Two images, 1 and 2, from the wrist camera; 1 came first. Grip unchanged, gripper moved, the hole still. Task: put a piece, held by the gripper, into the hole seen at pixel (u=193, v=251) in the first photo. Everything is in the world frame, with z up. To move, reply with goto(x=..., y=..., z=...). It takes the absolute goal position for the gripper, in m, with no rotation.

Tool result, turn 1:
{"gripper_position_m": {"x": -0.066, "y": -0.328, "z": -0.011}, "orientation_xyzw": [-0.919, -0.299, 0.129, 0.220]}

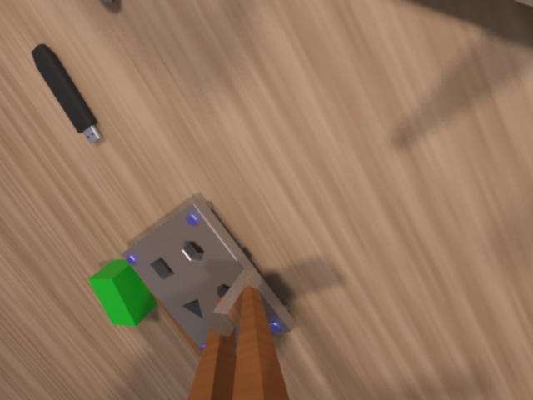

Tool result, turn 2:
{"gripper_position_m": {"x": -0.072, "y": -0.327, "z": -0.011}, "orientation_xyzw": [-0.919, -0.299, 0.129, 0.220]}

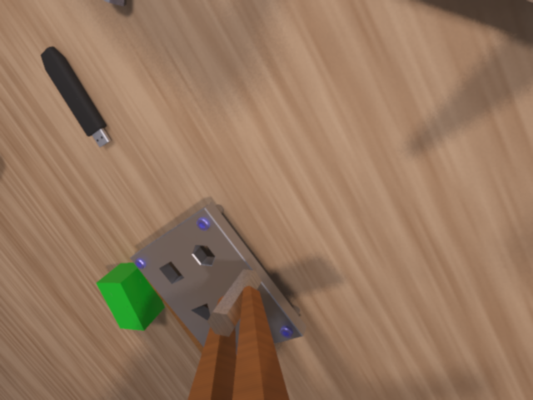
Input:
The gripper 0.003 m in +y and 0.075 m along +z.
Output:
goto(x=-0.072, y=-0.324, z=0.064)
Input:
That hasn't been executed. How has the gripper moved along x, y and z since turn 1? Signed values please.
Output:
{"x": -0.006, "y": 0.001, "z": 0.000}
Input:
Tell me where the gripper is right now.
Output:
{"x": -0.072, "y": -0.327, "z": -0.011}
